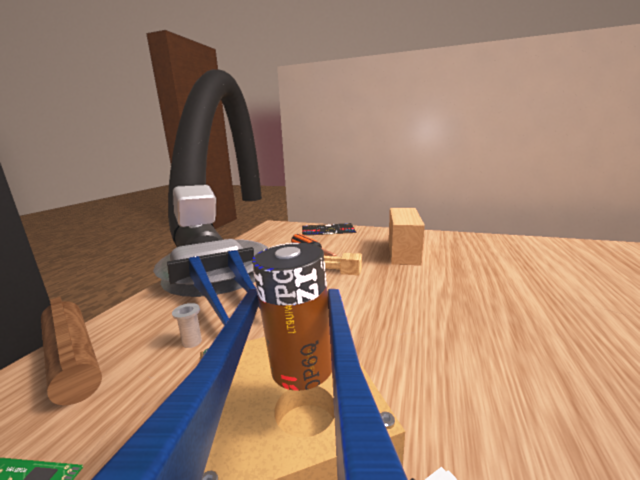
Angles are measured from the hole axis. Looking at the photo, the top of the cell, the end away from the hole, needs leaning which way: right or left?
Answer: right
